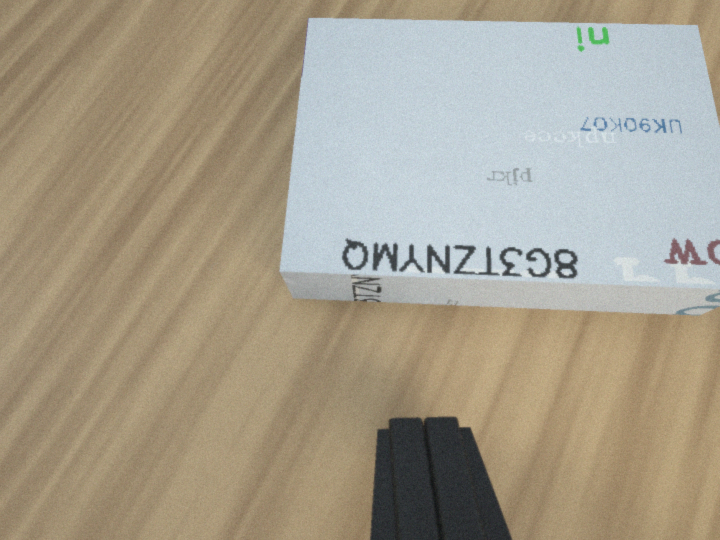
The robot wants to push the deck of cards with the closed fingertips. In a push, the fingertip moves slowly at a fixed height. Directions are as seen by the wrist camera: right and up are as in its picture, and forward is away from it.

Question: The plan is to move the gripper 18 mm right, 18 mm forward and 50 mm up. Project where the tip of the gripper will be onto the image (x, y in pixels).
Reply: [487, 212]

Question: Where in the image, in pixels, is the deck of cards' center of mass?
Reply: [496, 161]

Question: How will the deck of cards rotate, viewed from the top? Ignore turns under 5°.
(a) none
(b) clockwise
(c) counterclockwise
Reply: a

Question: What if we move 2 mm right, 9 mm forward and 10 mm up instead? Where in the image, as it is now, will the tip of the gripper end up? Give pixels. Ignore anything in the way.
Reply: [426, 390]
